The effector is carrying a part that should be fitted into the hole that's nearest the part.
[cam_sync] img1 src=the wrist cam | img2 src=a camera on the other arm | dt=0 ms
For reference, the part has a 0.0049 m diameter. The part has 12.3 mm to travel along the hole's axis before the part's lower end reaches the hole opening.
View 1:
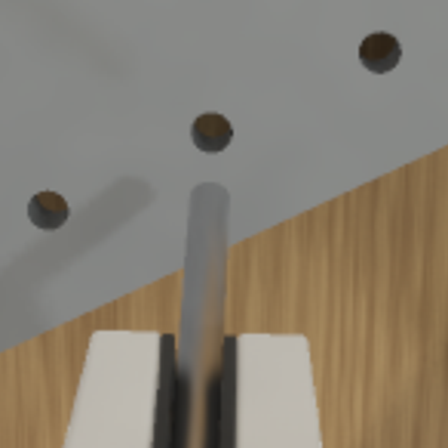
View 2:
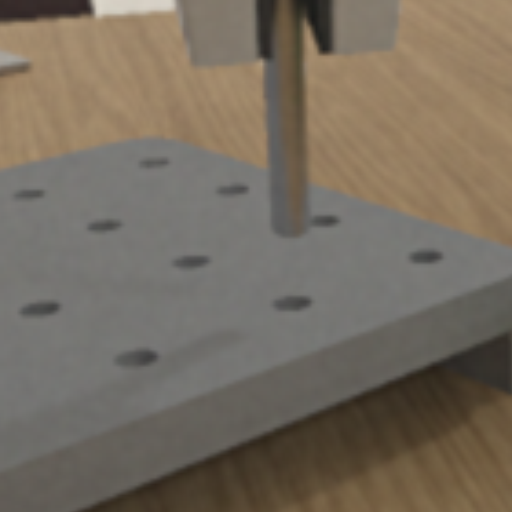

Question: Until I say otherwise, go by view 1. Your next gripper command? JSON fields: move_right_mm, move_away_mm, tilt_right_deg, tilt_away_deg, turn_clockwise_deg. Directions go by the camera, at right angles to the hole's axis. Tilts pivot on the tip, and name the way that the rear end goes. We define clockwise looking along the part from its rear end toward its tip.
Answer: {"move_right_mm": -0.6, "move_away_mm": -4.7, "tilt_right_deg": -2, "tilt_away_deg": -21, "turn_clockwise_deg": 0}
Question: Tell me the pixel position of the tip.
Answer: [209, 198]
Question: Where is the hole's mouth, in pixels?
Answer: [211, 132]
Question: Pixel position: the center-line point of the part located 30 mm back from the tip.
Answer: [199, 381]
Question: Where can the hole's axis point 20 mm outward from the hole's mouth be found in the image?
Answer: [206, 178]
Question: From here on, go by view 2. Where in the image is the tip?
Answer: [290, 225]
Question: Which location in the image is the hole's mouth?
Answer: [292, 303]
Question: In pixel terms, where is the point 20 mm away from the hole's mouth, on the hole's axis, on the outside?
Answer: [276, 154]
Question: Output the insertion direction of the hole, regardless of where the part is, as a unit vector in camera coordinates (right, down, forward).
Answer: [0.02, 0.89, 0.46]
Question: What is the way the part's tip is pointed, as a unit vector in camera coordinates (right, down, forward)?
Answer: [-0.10, 0.67, 0.74]
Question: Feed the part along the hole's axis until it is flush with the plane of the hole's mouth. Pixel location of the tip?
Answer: [300, 316]
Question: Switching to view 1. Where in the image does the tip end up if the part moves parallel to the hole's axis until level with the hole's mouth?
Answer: [212, 169]
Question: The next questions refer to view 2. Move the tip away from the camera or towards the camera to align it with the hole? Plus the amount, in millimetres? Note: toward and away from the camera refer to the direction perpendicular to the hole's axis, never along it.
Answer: away, 4.7 mm
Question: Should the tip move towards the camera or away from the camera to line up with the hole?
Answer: away
